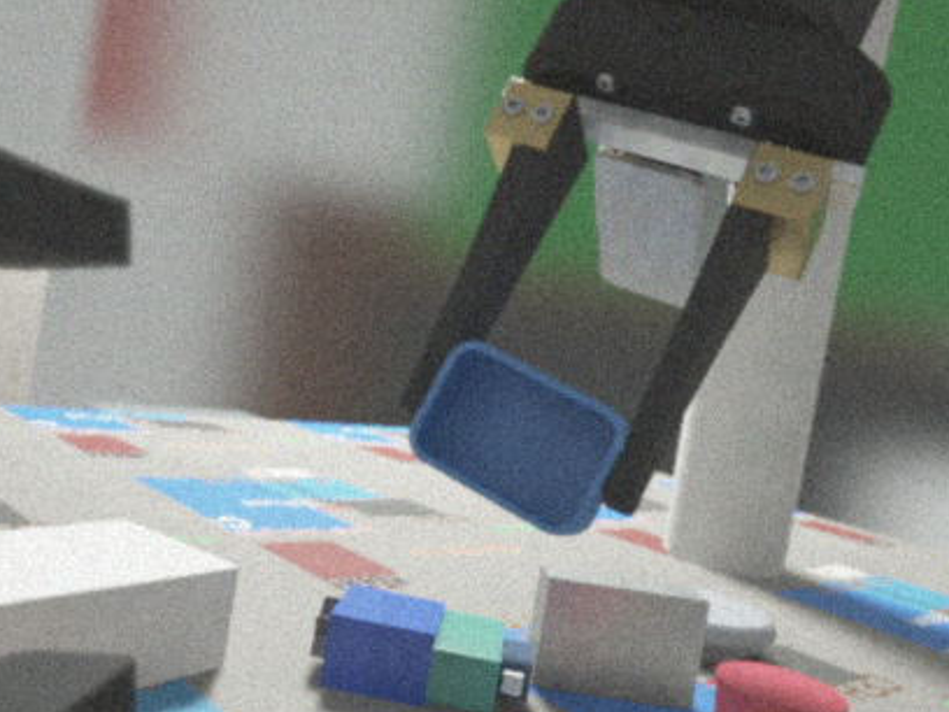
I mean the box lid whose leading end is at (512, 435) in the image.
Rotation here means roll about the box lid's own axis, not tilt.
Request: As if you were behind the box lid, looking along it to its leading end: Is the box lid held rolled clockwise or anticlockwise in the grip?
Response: anticlockwise
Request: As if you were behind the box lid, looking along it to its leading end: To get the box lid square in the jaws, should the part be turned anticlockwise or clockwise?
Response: clockwise
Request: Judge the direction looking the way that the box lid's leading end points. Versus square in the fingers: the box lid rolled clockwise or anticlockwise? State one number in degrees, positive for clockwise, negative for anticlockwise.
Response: -6
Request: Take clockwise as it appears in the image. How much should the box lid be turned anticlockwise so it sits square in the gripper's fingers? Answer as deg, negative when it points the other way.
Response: 6
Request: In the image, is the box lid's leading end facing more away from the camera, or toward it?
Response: toward
